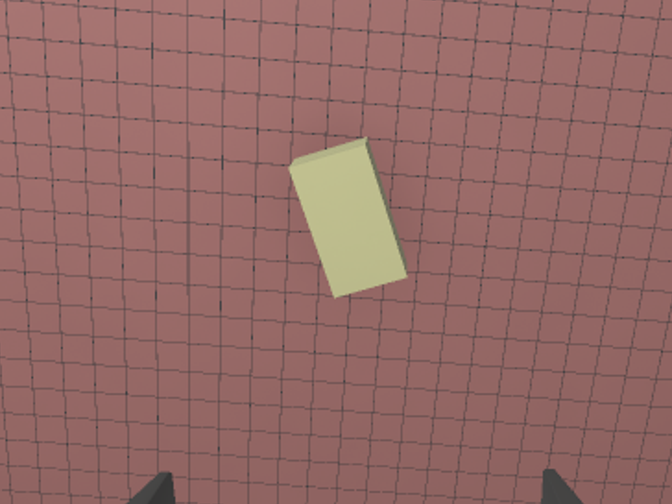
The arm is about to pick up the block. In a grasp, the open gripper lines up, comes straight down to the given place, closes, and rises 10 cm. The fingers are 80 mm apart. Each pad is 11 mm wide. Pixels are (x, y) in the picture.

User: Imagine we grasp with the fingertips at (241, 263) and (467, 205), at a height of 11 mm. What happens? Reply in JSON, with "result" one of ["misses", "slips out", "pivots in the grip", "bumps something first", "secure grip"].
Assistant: {"result": "secure grip"}
